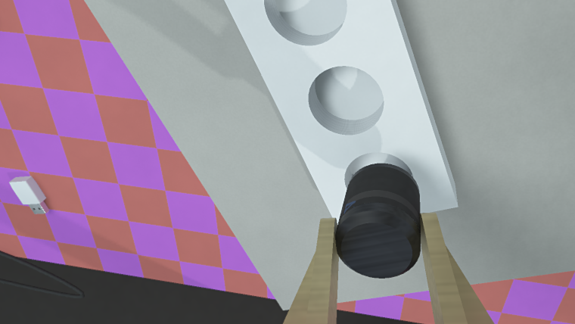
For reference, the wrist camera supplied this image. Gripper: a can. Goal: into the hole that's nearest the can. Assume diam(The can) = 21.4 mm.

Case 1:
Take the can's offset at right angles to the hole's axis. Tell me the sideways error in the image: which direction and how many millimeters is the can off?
Right, 2 mm

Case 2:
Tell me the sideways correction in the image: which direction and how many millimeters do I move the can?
Left, 2 mm

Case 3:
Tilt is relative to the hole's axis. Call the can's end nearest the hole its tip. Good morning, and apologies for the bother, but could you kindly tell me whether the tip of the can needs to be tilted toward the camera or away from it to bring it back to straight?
Toward

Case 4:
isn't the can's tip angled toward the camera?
no

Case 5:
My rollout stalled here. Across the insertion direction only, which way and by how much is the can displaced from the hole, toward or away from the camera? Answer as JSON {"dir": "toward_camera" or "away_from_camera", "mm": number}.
{"dir": "toward_camera", "mm": 5}
